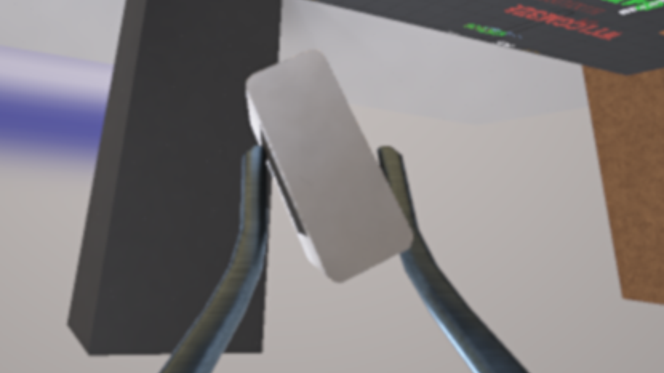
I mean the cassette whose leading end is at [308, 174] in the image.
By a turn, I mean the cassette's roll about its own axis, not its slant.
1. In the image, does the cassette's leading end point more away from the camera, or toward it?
away
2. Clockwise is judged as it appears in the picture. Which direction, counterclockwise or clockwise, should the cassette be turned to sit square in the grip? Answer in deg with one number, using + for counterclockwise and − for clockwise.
-23.9
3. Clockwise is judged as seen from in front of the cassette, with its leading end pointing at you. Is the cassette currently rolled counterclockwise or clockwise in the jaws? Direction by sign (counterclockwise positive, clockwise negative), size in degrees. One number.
-23.9
